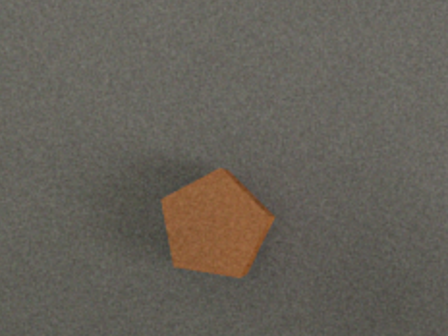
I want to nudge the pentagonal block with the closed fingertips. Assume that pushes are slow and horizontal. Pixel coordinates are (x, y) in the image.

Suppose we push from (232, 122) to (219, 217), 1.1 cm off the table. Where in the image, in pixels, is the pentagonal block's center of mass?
(217, 225)

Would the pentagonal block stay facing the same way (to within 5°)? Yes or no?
Yes
